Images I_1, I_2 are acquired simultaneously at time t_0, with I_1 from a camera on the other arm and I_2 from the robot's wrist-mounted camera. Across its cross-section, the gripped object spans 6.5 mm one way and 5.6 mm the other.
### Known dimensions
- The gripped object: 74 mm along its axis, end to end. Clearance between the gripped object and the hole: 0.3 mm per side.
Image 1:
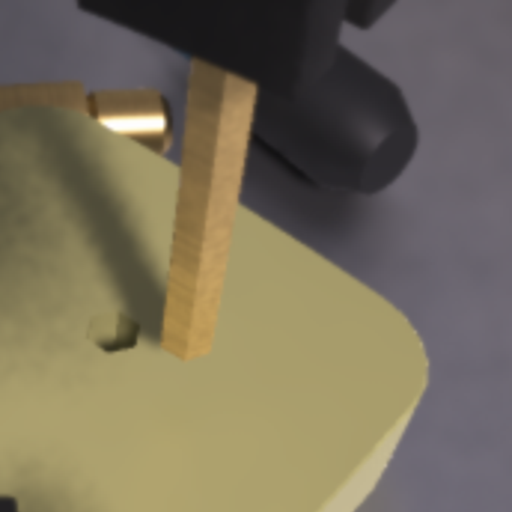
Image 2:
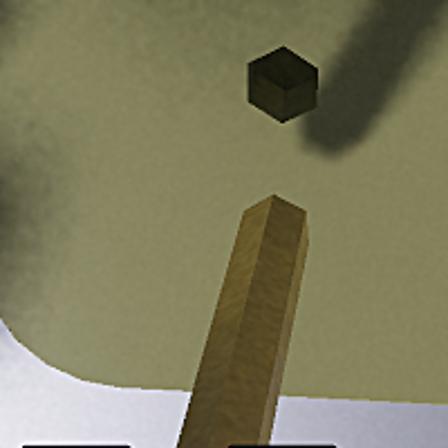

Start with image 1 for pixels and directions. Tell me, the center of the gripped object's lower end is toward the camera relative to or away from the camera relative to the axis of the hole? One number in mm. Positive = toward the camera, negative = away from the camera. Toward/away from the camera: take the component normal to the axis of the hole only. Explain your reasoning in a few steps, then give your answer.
Image 1: tip at [186, 340], hole at [113, 331]
Image 2: tip at [277, 225], hole at [282, 85]
Let g be the gap along the axis, d the offset away from image 1's camera, and s the offset to the right in image 1
s ≈ 8.6 mm
In image 1 it looks -0.1 mm out along the axis: 0.65 g + 0.76 d - 0.04 s = -0.1
In image 2 it looks 12.0 mm out along the axis: 0.37 g - 0.59 d + 0.72 s = 12.0
Solving: g = 6.9 mm, d = -5.5 mm
=> 5.5
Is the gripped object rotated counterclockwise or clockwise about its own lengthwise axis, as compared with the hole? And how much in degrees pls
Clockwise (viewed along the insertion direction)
counterclockwise, 6°
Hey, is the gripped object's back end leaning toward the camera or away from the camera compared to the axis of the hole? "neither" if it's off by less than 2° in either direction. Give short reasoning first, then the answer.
Tip at [186, 340]
30 mm back along its center line: [214, 144]
If it were straight, that would be at [224, 136]
The difference has a component of 9.3 px toward the camera
At about 6.62 px/mm, that's 9.3 / 6.62 = 1.4 mm
Its back end leans asin(1.4 / 30) = 3° that way, so its tip points away from the camera
=> toward
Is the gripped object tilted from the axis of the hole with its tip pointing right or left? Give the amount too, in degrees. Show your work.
Tip at [186, 340]
30 mm back along its center line: [214, 144]
If it were straight, that would be at [224, 136]
The difference has a component of 9.7 px left
At about 10.91 px/mm, that's 9.7 / 10.91 = 0.9 mm
Its back end leans asin(0.9 / 30) = 2° that way, so its tip points right
=> right, 2°
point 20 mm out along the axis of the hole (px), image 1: [126, 212]
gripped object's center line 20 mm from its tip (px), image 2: [249, 340]
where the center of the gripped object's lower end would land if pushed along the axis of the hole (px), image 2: [280, 192]
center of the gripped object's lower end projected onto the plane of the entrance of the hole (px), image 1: [178, 378]
